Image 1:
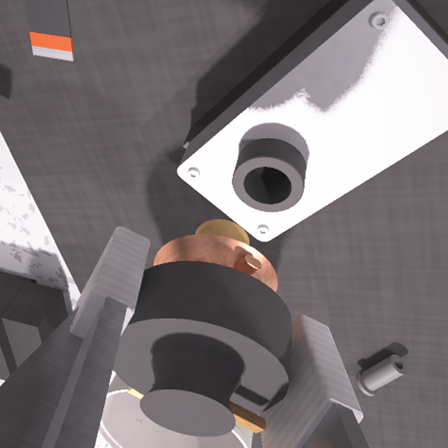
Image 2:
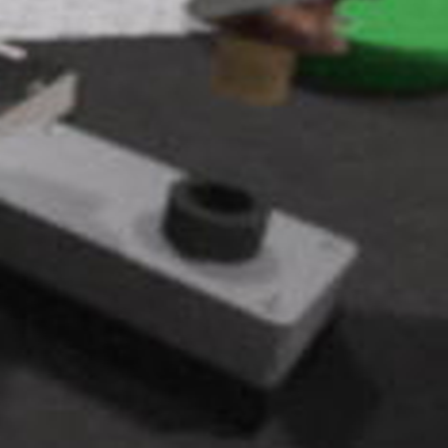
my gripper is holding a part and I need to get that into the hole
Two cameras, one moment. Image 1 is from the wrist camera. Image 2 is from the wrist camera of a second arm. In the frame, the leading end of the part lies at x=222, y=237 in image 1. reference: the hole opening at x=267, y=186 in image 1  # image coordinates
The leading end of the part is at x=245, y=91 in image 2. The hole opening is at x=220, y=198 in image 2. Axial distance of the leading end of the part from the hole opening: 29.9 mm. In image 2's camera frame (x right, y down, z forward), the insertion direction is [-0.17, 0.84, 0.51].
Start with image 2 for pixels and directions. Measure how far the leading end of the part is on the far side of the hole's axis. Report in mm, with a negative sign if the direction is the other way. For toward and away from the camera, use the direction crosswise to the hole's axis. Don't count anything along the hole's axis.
-10
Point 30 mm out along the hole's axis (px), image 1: x=254, y=251
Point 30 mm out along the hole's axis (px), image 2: x=250, y=74
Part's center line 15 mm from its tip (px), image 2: x=265, y=19
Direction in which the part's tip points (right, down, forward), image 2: [-0.22, 0.86, 0.46]
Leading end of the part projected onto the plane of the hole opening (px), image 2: x=214, y=217
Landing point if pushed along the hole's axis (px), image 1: x=239, y=173
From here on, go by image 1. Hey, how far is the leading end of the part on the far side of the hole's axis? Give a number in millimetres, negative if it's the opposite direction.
-3
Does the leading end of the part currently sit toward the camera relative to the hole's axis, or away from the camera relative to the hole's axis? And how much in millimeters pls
Toward, 3 mm
